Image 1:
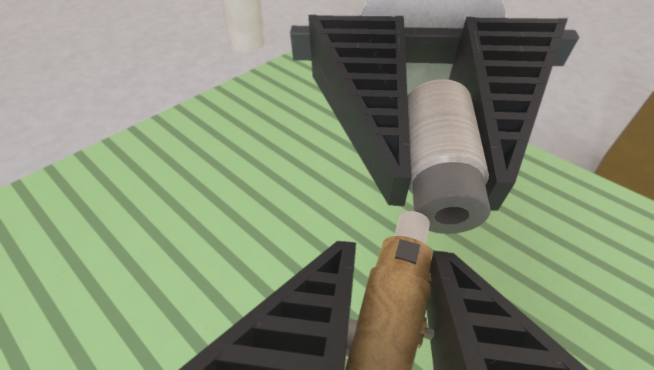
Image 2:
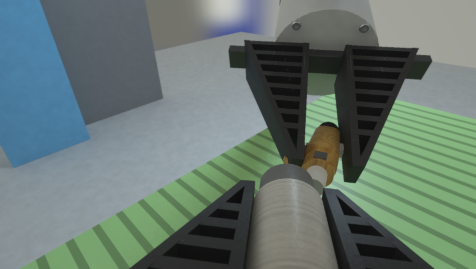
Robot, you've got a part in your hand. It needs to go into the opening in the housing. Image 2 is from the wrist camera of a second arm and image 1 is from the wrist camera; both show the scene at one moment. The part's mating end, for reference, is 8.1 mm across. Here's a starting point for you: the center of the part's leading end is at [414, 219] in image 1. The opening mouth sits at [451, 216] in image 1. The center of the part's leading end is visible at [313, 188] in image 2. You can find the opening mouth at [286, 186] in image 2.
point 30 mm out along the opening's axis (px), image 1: [468, 332]
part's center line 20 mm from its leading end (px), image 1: [398, 287]
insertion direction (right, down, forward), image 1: [0.08, -0.80, 0.59]
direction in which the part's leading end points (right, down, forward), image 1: [0.33, -0.75, 0.57]
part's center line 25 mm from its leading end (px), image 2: [321, 156]
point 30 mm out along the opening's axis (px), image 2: [284, 148]
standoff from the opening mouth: 1 mm
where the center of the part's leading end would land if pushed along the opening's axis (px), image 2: [313, 190]
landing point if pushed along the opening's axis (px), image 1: [414, 215]
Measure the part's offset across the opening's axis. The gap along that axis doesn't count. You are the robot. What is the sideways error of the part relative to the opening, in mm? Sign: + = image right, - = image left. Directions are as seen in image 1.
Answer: -10 mm
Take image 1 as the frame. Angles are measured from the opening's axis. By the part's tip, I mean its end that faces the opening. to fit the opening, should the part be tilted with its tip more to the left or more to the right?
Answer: left
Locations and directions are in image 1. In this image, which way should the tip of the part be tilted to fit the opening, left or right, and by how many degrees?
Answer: Left, 14.0 degrees
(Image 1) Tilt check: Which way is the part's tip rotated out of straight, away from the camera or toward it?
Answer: The tip is rotated 4.9° away from the camera.
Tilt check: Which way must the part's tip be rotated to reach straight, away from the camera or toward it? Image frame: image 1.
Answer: The tip must be rotated 4.9° toward the camera.
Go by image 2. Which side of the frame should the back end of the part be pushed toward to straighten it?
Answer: Left
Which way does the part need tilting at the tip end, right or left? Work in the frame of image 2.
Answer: Right
